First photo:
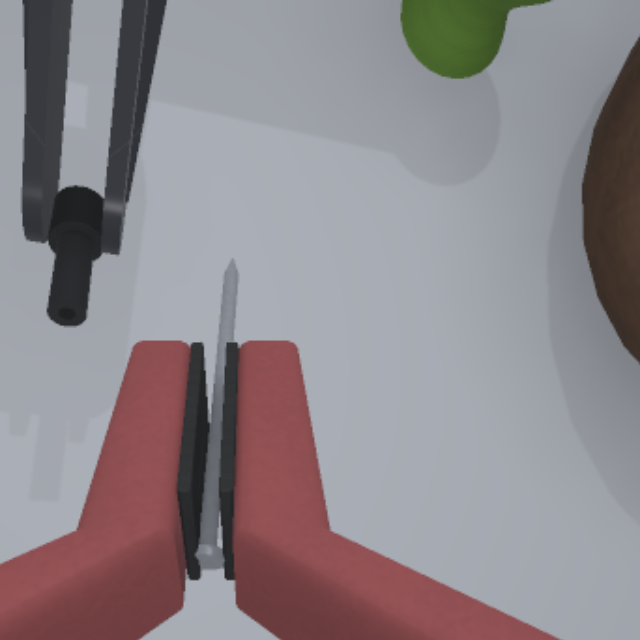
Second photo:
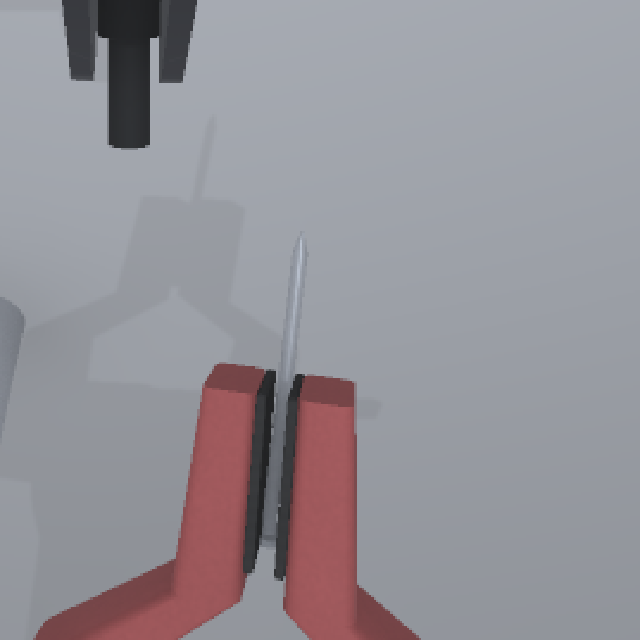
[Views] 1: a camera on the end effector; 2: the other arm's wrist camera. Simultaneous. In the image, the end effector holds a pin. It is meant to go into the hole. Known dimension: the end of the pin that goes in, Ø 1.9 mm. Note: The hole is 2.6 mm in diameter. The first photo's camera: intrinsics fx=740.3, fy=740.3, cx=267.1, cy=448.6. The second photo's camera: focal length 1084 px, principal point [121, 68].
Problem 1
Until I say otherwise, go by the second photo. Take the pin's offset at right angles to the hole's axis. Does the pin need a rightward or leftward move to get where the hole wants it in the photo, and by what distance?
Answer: Leftward, 23 mm
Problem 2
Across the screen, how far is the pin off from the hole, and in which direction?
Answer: 23 mm to the right
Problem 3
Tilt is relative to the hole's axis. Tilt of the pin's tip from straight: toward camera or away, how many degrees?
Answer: Toward, 3°
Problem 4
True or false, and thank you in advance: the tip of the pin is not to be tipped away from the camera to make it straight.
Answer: False
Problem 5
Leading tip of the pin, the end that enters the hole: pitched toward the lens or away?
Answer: Toward the lens
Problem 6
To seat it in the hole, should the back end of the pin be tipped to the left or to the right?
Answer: right
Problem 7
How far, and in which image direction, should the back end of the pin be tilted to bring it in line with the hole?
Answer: 5° to the right
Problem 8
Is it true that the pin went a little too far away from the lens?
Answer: No
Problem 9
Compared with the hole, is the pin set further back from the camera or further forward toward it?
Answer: Further forward
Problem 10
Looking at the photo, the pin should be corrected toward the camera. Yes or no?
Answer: No
